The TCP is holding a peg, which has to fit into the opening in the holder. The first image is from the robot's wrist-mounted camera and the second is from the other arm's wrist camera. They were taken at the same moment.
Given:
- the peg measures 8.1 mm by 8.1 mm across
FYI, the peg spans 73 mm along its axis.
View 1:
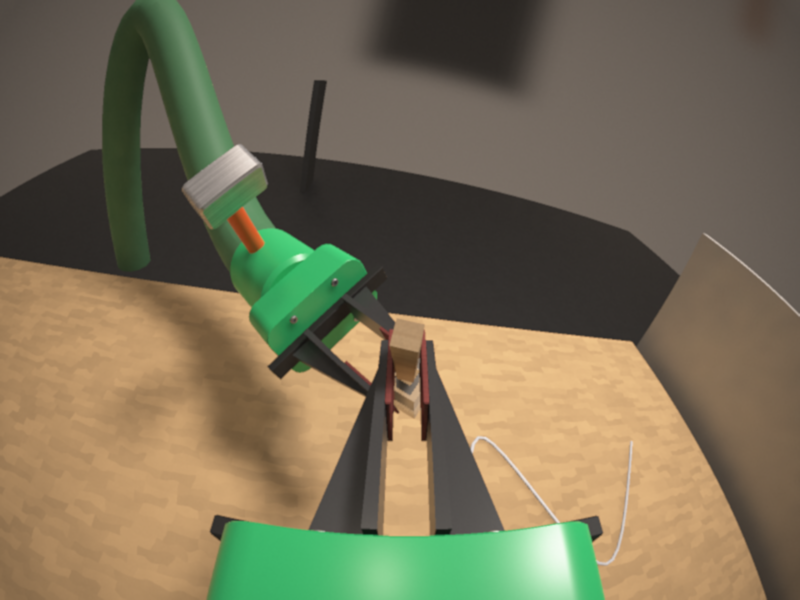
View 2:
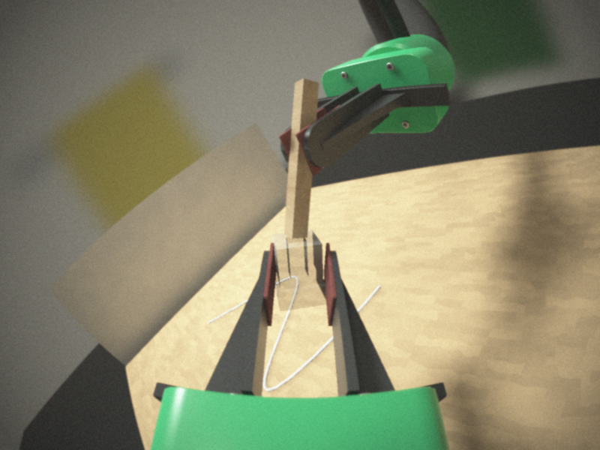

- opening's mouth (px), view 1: (407, 373)
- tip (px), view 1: (407, 372)
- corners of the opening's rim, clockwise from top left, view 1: (404, 362), (419, 371), (410, 385), (395, 376)
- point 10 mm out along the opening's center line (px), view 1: (407, 366)
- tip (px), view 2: (295, 236)
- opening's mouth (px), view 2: (295, 238)
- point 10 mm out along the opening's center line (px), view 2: (294, 218)
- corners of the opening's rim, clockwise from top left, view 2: (285, 236), (303, 234), (306, 241), (288, 243)
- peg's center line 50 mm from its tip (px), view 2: (303, 129)
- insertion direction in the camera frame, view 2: [0.06, 0.95, 0.31]
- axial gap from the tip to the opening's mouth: 1.4 mm
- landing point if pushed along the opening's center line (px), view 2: (295, 239)
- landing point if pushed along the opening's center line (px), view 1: (407, 373)
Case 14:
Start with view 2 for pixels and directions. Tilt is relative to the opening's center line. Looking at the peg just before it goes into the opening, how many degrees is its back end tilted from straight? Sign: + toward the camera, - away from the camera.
-7°
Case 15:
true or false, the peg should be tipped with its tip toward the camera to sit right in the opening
false
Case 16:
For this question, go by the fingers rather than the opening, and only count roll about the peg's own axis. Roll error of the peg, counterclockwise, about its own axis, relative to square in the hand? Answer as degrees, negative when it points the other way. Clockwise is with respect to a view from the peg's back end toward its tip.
-13
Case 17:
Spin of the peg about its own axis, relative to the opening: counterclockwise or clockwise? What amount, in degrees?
counterclockwise, 19 deg
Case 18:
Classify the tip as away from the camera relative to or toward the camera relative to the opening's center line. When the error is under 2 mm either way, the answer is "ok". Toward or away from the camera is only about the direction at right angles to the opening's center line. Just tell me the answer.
ok
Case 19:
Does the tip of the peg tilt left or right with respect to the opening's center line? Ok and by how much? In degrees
left, 8 deg
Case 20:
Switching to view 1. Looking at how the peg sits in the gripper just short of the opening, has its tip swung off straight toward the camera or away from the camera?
Its tip has swung 10° away from the camera.
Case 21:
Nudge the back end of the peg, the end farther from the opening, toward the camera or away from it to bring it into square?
Away from it
